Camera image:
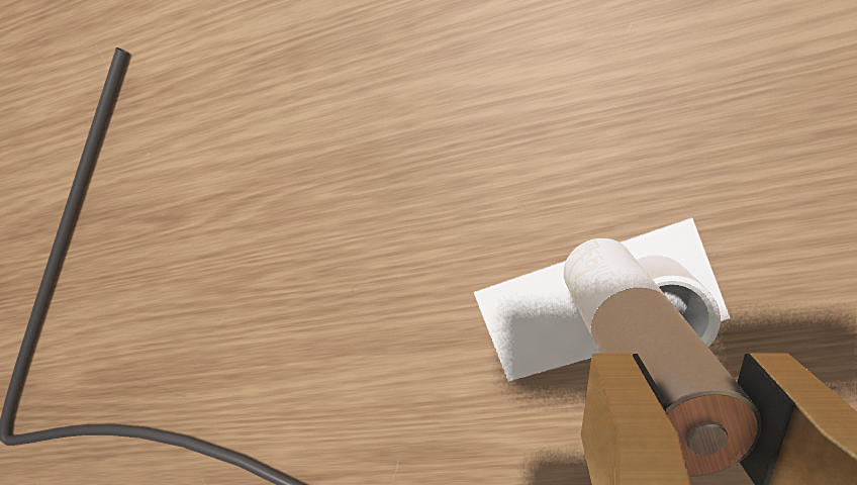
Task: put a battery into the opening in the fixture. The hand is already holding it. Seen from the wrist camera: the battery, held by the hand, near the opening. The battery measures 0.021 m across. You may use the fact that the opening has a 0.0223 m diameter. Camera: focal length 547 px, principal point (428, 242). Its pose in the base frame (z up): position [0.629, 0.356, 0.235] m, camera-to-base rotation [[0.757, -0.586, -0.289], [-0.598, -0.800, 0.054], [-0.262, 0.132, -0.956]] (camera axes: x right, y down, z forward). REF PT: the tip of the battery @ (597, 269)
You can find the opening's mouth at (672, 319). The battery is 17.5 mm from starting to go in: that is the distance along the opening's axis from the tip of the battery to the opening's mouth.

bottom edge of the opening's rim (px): (670, 351)
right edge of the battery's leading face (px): (632, 267)
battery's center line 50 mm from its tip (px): (662, 370)
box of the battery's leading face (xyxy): [563, 237, 632, 299]
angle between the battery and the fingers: 0°
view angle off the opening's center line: 17°
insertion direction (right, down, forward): [0.26, -0.13, 0.96]
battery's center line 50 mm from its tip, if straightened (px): (605, 311)

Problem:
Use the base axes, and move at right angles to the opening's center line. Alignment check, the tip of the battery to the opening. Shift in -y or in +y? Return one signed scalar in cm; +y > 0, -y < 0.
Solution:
-2.96

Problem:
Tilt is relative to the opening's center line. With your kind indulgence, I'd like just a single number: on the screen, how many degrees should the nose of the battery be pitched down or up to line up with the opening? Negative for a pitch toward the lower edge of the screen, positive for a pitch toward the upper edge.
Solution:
-15°

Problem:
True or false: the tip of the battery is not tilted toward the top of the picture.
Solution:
False

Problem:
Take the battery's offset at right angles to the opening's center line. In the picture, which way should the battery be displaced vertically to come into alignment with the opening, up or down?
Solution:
Down

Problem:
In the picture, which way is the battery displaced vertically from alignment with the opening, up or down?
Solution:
Up

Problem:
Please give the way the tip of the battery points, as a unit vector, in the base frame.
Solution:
[-0.03, 0.37, -0.93]

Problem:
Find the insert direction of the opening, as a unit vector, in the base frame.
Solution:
[0.00, 0.00, -1.00]
